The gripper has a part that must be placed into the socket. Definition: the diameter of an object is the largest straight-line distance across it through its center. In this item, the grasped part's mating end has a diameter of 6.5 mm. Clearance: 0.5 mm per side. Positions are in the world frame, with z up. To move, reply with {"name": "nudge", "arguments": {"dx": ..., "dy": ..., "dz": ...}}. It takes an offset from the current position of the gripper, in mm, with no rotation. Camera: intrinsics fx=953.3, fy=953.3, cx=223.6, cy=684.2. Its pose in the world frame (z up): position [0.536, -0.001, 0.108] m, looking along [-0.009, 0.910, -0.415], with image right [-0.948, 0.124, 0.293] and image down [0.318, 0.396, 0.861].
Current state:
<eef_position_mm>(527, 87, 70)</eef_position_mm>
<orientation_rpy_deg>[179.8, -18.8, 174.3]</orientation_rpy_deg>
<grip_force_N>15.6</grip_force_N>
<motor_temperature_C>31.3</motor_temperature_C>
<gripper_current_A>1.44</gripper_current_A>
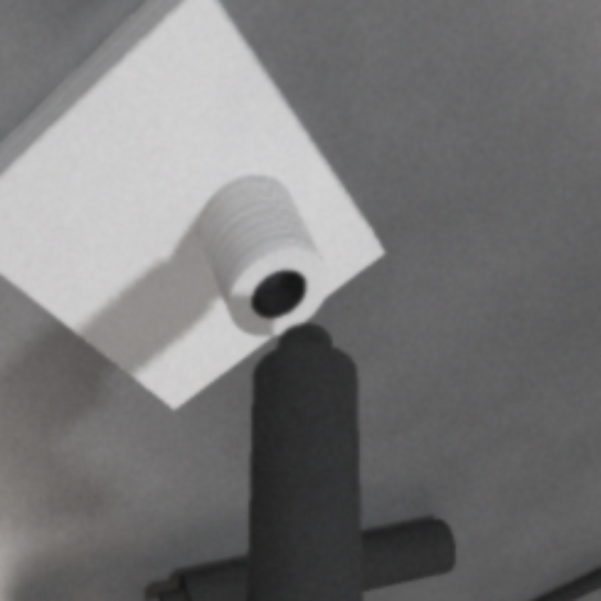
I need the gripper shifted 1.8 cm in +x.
{"name": "nudge", "arguments": {"dx": 18, "dy": 0, "dz": 0}}

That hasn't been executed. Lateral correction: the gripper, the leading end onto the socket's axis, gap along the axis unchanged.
{"name": "nudge", "arguments": {"dx": 0, "dy": 1, "dz": 0}}
